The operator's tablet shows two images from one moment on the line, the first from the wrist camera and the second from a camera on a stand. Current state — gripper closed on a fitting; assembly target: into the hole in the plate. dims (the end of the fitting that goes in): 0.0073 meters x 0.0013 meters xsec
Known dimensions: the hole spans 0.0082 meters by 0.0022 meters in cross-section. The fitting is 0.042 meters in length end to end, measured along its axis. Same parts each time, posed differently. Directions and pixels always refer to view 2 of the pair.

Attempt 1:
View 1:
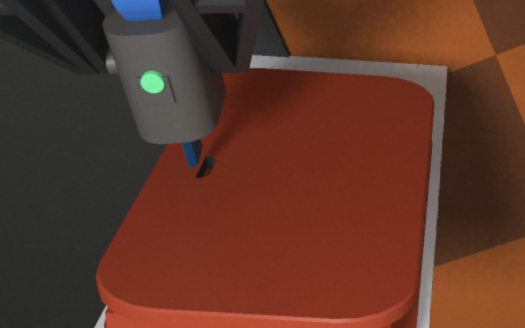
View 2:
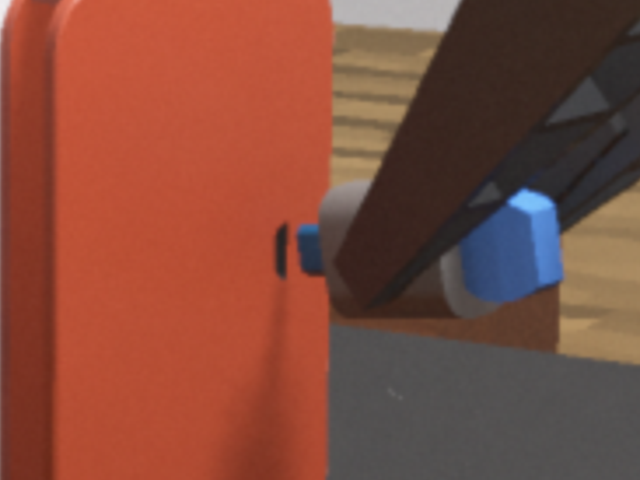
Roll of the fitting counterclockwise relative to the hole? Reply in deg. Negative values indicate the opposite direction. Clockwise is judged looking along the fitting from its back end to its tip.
2

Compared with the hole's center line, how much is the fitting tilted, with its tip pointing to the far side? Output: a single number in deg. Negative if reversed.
-3

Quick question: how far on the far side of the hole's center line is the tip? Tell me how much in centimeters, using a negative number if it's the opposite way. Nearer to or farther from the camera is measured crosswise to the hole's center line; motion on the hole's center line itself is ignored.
0.1

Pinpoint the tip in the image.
x=301, y=251

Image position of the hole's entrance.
x=281, y=251

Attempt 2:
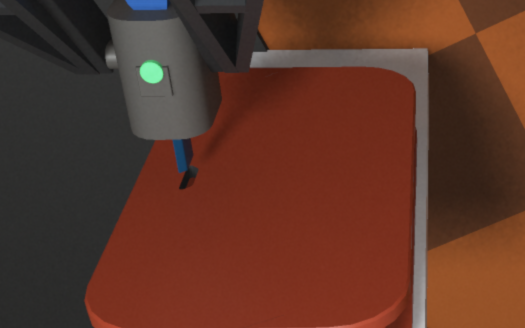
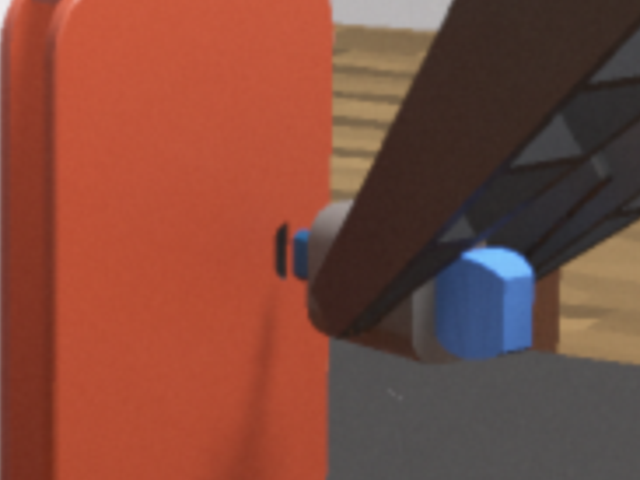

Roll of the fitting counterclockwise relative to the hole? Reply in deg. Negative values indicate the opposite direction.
0

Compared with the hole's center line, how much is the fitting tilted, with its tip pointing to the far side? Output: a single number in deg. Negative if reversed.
0

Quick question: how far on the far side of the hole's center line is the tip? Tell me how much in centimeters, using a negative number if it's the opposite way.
0.0

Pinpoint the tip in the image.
x=295, y=255

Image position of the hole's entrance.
x=281, y=251

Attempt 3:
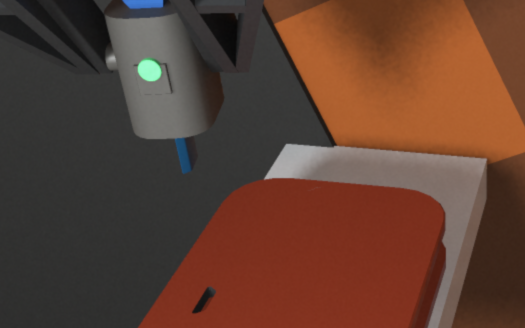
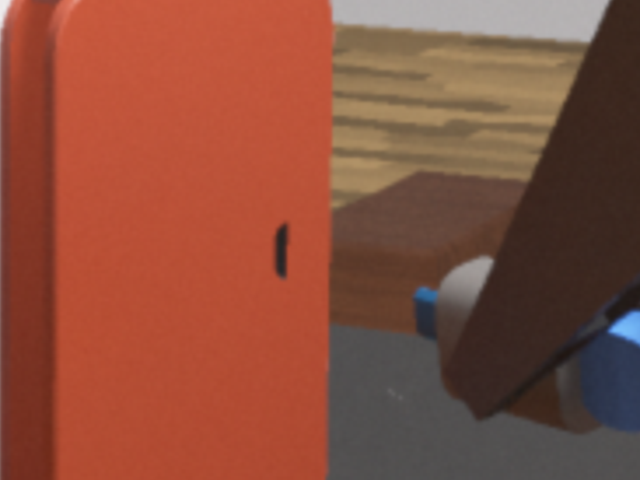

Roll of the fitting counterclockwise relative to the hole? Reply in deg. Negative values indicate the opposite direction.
10

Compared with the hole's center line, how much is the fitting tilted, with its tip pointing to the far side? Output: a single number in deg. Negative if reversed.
-3

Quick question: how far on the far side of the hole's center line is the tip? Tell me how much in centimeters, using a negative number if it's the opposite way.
0.1

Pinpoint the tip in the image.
x=418, y=314

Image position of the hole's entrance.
x=281, y=251

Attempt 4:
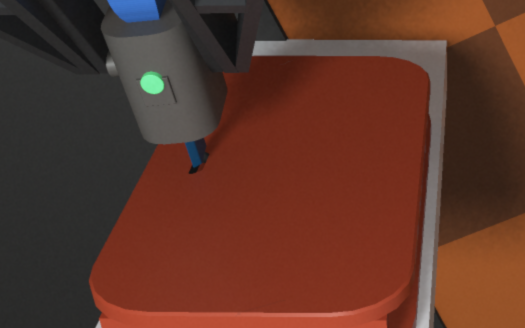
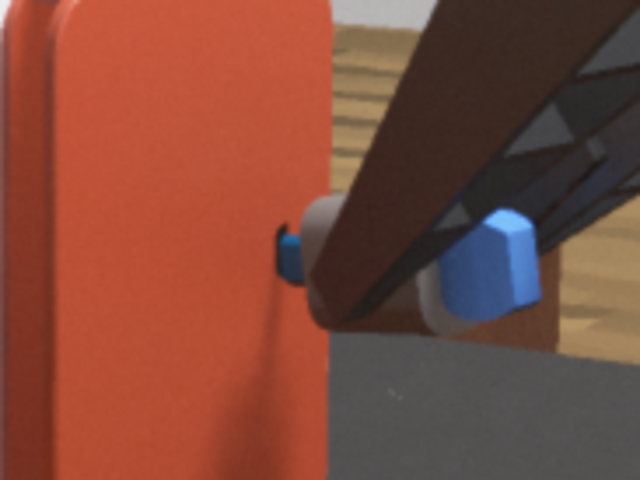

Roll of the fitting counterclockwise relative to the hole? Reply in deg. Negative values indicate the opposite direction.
2

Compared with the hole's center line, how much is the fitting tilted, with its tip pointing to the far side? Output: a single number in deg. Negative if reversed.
-2

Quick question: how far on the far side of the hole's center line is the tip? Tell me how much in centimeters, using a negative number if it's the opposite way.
0.0

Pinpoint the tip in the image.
x=284, y=261

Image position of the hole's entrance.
x=281, y=251
